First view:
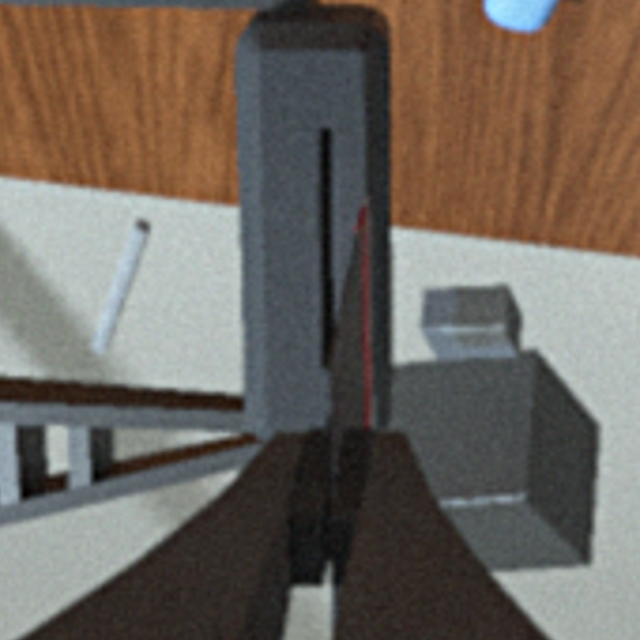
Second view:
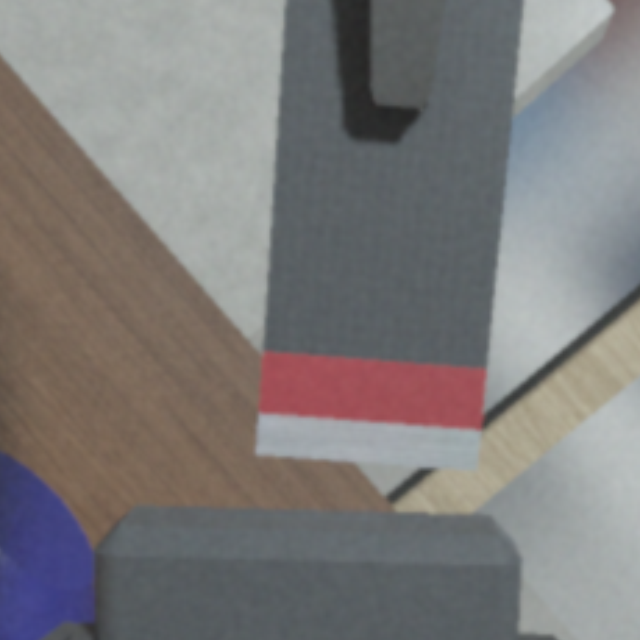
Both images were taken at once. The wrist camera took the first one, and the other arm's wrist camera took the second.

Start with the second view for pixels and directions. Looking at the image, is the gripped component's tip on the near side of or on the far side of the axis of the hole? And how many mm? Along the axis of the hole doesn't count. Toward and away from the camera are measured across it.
far side, 4 mm
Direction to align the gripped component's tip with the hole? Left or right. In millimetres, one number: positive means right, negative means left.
-5
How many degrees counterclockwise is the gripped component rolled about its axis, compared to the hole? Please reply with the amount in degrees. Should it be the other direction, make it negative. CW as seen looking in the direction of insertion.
1
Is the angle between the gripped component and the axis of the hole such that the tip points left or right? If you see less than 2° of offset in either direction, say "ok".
left
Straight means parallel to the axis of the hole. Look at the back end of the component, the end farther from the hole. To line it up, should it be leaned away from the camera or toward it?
Away
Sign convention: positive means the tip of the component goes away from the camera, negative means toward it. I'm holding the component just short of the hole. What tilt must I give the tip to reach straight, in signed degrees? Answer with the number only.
-2
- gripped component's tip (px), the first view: x=369, y=313
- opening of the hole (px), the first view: x=328, y=249
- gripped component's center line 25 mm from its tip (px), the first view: x=350, y=414
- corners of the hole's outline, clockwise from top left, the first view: x=320, y=128, x=332, y=129, x=334, y=366, x=323, y=366
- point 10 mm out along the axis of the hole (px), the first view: x=323, y=276
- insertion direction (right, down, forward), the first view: [-0.03, -0.27, 0.96]
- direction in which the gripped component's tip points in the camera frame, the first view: [0.00, -0.33, 0.95]
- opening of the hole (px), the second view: x=317, y=517
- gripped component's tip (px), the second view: x=366, y=462
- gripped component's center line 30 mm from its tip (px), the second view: x=392, y=146
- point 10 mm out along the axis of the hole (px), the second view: x=319, y=413
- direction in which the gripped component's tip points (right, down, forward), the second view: [-0.08, 0.97, 0.22]
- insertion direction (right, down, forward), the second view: [-0.03, 0.98, 0.19]
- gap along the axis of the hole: 5 mm
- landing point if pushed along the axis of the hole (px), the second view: x=365, y=510
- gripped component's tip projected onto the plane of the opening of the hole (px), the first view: x=370, y=299
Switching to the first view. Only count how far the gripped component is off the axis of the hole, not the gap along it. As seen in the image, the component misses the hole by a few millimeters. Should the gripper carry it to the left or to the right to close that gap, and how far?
To the left, 4 mm
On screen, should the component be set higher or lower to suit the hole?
higher
